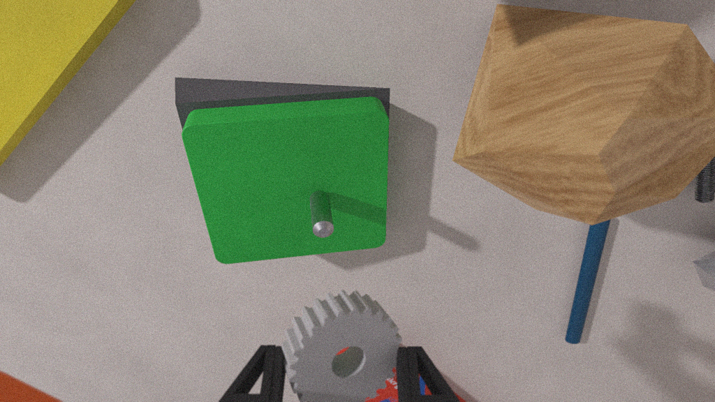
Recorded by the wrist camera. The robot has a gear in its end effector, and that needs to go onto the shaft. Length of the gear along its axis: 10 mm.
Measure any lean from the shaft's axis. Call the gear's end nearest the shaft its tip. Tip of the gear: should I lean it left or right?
Right.
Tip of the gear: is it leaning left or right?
Left.
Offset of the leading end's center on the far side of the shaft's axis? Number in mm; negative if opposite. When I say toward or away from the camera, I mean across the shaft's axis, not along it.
2
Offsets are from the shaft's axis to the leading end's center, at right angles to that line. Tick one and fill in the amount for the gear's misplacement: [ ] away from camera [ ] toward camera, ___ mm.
Away from camera, 2 mm
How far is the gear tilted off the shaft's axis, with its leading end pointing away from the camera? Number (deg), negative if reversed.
16.4
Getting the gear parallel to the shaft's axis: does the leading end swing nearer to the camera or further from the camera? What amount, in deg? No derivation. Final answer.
nearer, 16.4 degrees
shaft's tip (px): x=323, y=232
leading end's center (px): x=336, y=340
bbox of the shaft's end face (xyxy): [318, 228, 329, 236]
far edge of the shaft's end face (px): x=324, y=236
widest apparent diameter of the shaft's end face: 11 px
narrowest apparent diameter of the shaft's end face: 9 px
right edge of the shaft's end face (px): x=329, y=231
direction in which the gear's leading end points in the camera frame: [-0.36, -0.29, 0.89]
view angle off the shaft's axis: 39.8 degrees
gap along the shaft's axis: 44 mm
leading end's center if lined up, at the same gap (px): x=337, y=335
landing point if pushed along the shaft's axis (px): x=323, y=237
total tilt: 21.6 degrees
